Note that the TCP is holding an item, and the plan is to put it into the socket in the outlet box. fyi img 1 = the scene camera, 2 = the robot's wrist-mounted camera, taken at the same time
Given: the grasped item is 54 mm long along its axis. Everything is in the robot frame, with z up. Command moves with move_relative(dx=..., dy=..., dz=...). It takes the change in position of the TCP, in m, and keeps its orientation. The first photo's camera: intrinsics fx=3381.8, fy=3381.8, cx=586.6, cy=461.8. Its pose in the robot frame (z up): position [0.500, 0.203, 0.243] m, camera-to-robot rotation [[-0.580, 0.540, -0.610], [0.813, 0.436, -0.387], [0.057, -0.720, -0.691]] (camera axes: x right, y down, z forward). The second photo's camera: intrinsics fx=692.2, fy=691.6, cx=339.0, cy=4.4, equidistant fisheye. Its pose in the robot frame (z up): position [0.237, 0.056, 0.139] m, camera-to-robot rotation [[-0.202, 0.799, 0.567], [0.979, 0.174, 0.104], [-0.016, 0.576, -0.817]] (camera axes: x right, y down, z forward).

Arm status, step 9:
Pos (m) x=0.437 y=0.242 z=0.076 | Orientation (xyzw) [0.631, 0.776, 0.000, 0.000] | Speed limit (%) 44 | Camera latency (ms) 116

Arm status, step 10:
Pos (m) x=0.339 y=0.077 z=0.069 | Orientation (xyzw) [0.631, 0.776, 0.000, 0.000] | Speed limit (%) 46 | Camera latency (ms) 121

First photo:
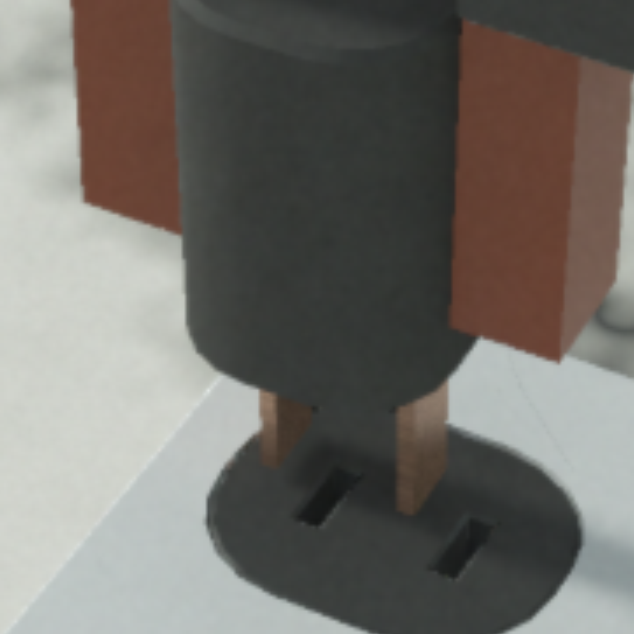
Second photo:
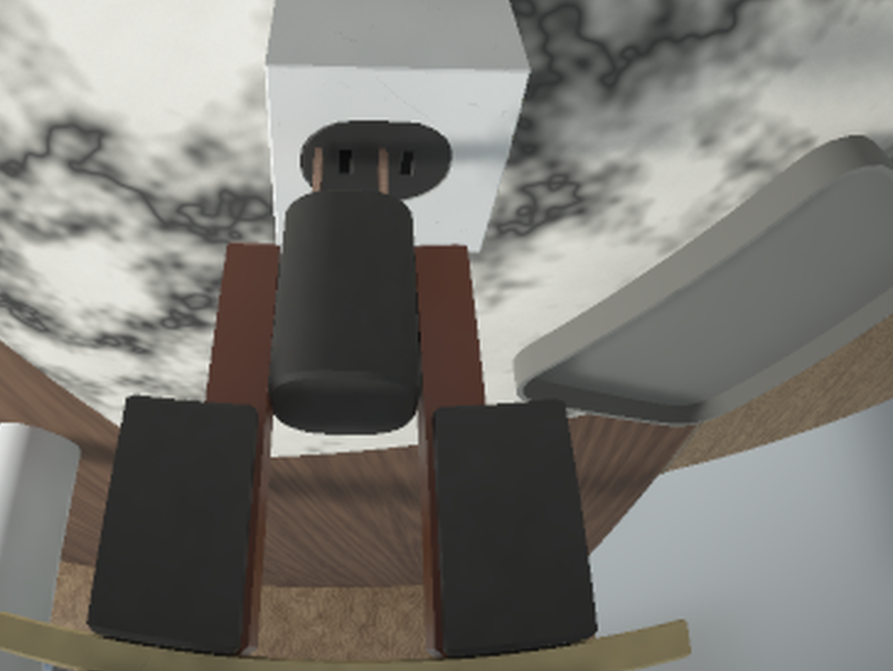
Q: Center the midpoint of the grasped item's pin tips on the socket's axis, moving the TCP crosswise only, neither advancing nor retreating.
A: move_relative(dx=0.002, dy=0.006, dz=0.000)
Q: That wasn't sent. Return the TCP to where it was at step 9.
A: move_relative(dx=0.098, dy=0.165, dz=0.007)
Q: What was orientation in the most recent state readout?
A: [0.631, 0.776, 0.000, 0.000]
